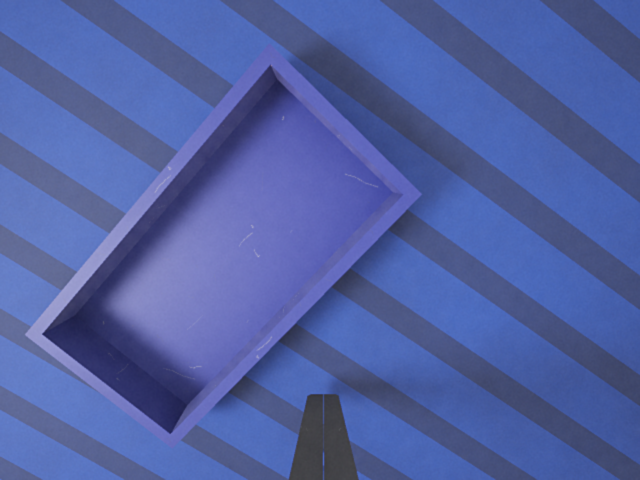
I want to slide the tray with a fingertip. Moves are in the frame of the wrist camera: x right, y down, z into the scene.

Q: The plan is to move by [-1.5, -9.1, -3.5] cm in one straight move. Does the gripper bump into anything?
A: Yes.
